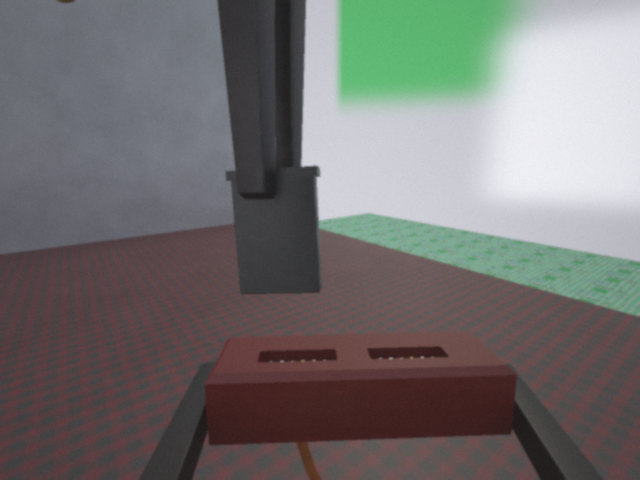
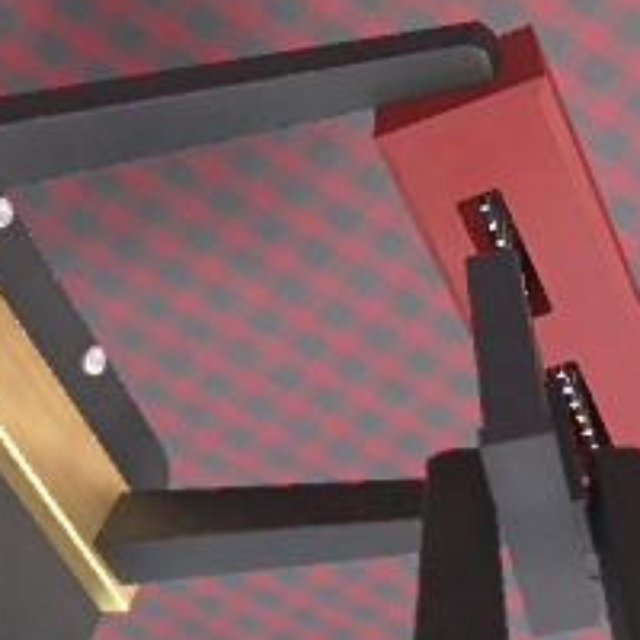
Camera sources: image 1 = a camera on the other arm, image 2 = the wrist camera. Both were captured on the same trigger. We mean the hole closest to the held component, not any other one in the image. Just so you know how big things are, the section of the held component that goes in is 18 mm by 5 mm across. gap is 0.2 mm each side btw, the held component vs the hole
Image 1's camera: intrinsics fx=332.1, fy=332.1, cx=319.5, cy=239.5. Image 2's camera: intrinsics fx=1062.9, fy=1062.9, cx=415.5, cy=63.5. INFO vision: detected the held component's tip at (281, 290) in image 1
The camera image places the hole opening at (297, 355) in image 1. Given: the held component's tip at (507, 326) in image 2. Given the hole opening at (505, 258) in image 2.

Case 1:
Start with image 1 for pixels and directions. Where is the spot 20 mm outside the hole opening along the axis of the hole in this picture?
(295, 272)

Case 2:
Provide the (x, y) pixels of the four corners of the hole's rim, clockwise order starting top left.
(260, 350), (335, 348), (337, 360), (256, 362)

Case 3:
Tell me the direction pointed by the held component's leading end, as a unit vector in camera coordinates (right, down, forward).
[0.05, 0.99, 0.14]

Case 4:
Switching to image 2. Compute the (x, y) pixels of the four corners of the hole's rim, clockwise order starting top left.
(453, 203), (498, 187), (554, 312), (511, 326)

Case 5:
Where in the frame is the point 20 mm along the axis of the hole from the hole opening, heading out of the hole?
(521, 379)

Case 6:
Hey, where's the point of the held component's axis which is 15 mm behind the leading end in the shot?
(524, 430)

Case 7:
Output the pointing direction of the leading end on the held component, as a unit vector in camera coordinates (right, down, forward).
[-0.02, -0.37, 0.93]

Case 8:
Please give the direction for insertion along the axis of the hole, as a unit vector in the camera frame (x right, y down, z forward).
[0.00, -0.41, 0.91]

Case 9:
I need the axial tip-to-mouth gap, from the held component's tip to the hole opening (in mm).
15.8

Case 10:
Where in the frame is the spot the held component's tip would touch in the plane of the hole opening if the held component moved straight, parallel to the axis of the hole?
(496, 236)

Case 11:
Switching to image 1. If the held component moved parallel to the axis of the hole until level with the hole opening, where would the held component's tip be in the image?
(283, 355)

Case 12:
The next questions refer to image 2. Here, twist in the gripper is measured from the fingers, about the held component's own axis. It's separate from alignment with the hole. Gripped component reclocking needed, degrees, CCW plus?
-13°

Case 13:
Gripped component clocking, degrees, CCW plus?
+13°

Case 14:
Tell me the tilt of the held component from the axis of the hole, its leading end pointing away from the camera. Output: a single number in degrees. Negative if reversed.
3

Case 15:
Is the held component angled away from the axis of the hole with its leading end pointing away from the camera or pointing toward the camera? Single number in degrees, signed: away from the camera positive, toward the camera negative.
3

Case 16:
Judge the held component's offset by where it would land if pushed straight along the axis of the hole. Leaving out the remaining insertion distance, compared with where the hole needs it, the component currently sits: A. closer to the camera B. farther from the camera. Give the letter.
A

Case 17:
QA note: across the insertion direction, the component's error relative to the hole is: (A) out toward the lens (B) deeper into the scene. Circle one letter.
A

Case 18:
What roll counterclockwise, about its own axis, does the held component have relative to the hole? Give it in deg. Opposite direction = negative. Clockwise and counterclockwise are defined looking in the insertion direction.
-9

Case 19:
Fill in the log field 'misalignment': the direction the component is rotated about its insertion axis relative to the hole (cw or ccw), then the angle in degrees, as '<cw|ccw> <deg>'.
cw 9

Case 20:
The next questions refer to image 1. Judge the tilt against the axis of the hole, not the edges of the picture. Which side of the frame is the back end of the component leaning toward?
Left

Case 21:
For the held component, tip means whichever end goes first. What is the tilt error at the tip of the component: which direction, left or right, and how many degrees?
Right, 2°
